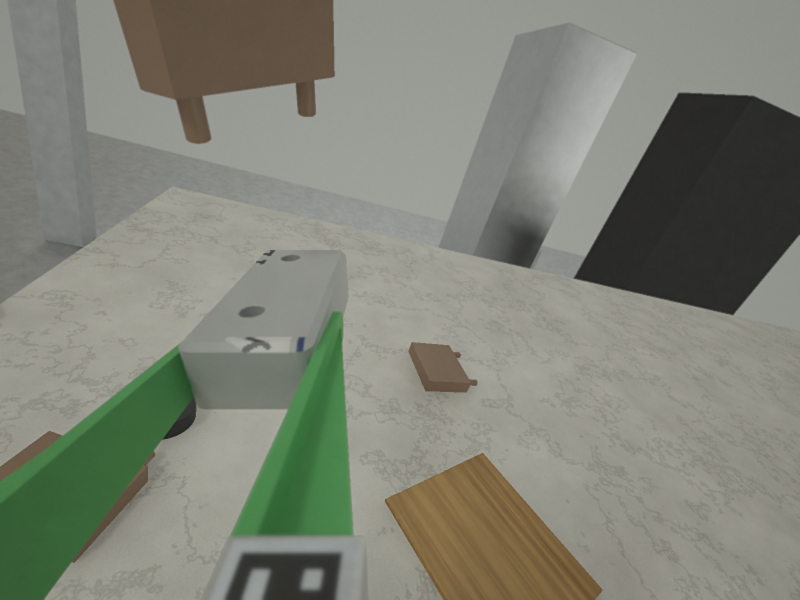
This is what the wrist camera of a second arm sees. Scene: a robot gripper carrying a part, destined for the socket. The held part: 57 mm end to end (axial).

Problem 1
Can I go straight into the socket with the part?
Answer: No. Swing the part's tail end 12 deg farther from the camera, pivoting on its leading end. Turn it 29 deg counterclockwise, as seen from its tail end. Move the part 3.3 mm left and 11.3 mm closer to the camera. Then guide it straight in.
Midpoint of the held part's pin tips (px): (260, 126)
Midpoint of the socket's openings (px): (274, 280)
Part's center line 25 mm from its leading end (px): (246, 26)
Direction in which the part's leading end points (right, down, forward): [-0.08, 0.78, 0.62]
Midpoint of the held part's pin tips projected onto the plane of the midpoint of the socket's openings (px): (281, 267)
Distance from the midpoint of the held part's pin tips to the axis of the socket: 11.8 mm
